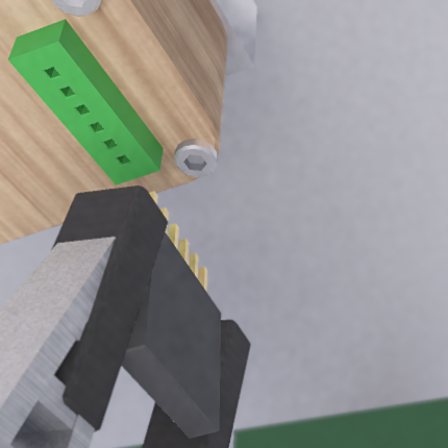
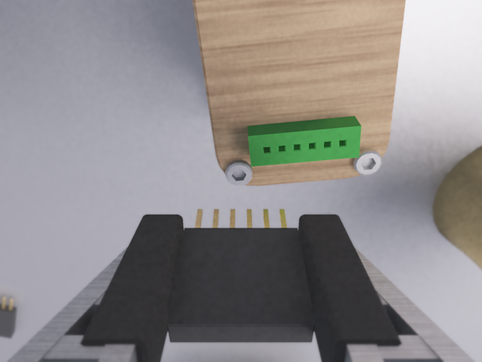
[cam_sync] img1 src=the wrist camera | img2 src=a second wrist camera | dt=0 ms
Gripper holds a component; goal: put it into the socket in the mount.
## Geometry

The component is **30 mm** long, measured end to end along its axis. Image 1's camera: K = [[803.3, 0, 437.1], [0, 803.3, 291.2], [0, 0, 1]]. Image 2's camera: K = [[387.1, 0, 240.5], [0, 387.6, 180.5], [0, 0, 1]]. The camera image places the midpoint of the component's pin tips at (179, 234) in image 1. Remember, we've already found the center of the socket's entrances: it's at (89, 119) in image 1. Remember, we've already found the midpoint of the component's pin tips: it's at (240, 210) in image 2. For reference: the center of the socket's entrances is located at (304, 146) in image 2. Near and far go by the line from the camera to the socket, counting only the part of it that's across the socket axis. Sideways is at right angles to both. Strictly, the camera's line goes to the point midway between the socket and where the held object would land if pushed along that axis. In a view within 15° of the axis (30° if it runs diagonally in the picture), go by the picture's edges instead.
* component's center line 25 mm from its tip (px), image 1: (170, 366)
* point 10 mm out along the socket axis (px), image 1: (78, 163)
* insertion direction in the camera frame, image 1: [-0.12, -0.76, 0.64]
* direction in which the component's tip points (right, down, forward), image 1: [-0.16, -0.76, 0.63]
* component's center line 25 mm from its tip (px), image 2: (240, 307)
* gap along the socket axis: 13.1 mm
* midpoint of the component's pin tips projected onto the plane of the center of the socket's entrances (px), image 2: (240, 178)
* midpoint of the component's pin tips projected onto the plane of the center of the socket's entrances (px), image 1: (185, 177)

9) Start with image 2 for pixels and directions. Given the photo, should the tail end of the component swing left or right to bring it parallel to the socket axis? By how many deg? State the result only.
right, 1°

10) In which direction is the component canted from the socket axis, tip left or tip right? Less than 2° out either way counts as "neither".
neither

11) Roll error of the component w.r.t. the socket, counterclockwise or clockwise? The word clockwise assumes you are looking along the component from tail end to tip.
clockwise

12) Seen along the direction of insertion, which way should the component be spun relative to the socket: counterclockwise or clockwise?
It should be spun counterclockwise.

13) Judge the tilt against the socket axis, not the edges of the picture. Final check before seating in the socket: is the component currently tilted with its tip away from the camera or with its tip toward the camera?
It is tilted with its tip 2° toward the camera.

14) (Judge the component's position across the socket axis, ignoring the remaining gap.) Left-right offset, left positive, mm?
16.1 mm

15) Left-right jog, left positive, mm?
-16.1 mm

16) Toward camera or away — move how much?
5.8 mm toward the camera.

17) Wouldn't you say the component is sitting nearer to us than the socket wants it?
No

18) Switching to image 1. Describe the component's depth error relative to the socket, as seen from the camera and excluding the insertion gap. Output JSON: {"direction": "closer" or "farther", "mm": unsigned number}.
{"direction": "farther", "mm": 7.5}

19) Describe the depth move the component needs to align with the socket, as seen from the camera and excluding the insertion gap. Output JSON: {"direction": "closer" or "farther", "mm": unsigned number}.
{"direction": "closer", "mm": 7.5}

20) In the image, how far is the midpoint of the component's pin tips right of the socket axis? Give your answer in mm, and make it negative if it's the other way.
15.4

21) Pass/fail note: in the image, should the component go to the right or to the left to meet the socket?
To the left
